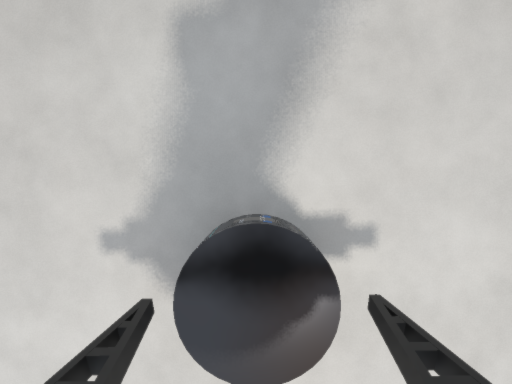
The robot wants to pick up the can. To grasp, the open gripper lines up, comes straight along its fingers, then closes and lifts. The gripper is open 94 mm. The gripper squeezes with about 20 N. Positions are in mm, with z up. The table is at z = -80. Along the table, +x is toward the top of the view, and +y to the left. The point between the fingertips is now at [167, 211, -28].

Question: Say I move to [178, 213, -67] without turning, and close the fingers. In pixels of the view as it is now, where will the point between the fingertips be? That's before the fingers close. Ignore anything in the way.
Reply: [257, 253]

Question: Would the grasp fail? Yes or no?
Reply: No
